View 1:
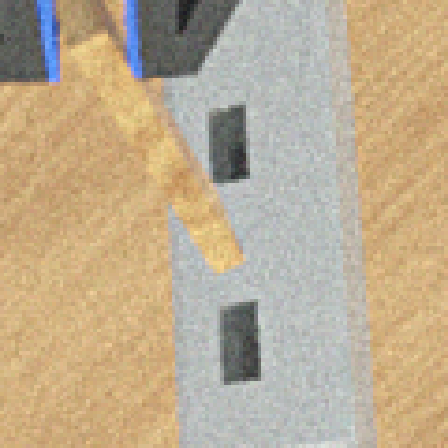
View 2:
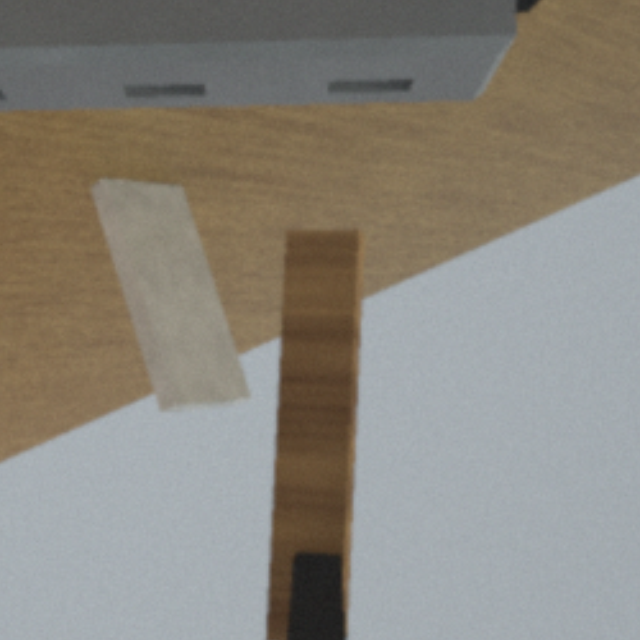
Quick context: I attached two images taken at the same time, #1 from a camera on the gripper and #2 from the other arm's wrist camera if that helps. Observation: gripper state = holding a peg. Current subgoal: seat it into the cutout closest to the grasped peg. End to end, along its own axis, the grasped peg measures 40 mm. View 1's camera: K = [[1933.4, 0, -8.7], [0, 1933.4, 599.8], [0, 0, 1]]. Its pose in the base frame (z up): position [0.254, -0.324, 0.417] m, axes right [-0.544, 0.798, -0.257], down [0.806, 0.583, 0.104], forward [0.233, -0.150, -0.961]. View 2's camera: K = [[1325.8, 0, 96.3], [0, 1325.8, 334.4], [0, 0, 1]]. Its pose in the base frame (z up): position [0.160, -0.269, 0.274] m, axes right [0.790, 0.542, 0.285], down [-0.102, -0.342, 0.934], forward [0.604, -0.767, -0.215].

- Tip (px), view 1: x=217, y=235
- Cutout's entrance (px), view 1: x=239, y=341
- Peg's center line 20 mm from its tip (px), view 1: x=152, y=131
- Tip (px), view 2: x=325, y=232
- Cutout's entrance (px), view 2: x=369, y=86
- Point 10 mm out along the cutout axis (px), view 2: x=371, y=184
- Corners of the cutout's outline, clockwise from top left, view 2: x=329, y=81, x=413, y=79, x=408, y=92, x=327, y=93
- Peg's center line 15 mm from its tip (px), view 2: x=318, y=385
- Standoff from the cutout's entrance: 15.2 mm
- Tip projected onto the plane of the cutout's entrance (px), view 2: x=323, y=82
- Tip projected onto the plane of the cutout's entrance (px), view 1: x=254, y=293
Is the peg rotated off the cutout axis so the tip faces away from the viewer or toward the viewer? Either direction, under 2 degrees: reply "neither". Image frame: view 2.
neither
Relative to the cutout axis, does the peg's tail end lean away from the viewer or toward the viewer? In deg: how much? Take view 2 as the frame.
Away, 1 degree
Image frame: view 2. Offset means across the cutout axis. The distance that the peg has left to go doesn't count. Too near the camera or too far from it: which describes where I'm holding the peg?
Too near the camera.
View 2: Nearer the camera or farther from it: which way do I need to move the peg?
Farther from it.
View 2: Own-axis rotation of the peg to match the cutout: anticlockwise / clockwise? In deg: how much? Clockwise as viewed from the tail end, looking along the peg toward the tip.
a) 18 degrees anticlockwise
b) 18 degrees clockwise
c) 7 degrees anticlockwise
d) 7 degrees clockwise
b
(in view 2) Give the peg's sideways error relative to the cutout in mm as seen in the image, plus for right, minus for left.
-4.5 mm
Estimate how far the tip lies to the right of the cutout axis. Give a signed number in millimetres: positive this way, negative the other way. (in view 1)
1.6
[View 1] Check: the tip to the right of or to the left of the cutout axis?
Right
